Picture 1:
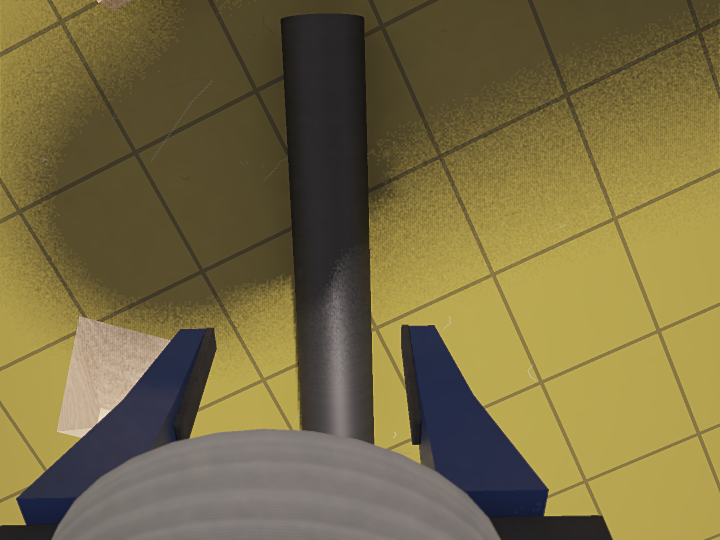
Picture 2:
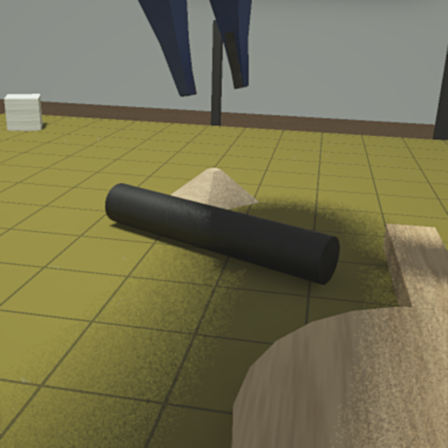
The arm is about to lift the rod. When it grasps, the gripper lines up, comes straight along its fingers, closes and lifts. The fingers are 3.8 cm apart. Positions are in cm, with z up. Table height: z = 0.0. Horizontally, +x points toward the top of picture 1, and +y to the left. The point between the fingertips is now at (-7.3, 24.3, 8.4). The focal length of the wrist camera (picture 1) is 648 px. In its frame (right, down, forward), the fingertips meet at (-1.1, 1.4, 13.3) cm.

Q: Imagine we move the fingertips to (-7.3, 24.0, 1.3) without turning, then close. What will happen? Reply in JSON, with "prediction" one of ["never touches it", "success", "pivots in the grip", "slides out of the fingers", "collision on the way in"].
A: {"prediction": "success"}
